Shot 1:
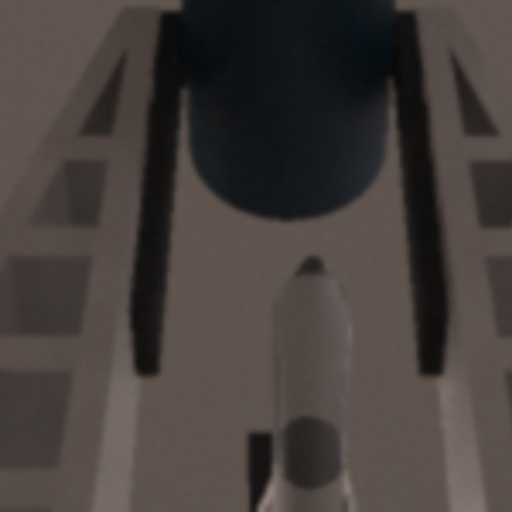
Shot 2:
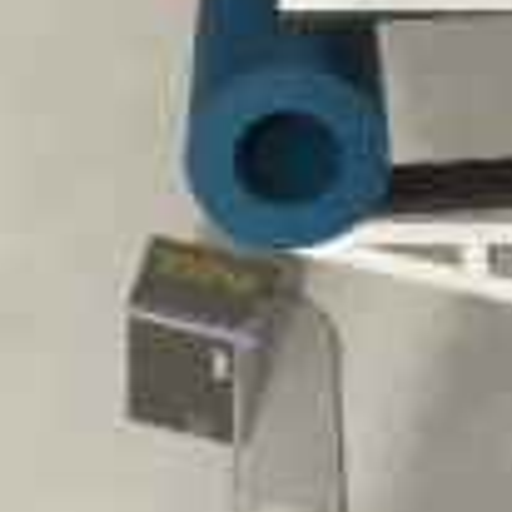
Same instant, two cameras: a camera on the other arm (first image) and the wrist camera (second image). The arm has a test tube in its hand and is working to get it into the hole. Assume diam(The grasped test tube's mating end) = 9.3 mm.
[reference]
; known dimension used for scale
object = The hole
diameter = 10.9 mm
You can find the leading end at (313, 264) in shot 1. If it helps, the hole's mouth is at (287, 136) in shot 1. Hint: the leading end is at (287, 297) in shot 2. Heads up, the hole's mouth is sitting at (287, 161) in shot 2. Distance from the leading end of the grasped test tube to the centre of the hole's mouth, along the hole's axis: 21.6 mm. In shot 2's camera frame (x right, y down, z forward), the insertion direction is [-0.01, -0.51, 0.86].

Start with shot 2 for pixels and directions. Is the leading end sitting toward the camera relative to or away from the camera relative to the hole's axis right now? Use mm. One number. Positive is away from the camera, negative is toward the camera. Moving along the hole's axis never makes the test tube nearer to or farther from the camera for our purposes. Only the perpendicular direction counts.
3
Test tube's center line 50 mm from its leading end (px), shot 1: (308, 501)
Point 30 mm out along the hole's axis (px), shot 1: (286, 310)
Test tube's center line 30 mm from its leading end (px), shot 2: (288, 490)
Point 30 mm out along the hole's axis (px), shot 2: (289, 317)
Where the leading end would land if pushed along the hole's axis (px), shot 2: (286, 187)
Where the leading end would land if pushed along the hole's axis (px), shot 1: (316, 134)

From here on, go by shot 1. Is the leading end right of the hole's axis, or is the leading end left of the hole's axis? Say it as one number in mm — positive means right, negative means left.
3

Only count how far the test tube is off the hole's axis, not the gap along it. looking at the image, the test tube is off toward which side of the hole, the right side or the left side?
the right side
